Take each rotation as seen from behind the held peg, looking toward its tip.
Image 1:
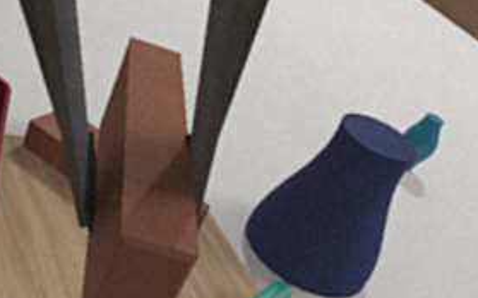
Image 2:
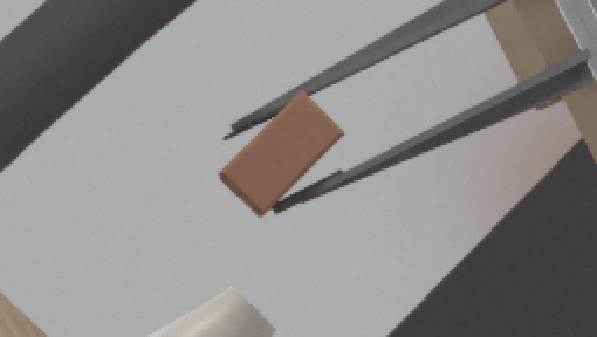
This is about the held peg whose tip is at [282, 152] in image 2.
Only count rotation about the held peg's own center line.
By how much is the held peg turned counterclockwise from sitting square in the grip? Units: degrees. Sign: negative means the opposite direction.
-18
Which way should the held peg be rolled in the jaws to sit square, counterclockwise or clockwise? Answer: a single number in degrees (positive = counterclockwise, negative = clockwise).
+18
